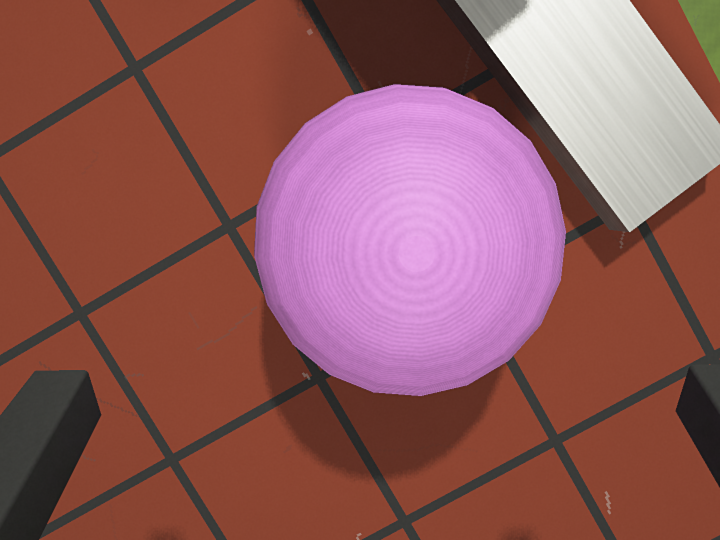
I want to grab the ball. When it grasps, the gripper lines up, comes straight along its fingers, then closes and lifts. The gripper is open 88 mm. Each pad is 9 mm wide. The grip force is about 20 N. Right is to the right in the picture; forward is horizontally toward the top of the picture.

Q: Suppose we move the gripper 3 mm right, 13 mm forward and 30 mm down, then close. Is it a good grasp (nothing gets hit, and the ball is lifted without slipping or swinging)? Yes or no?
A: No
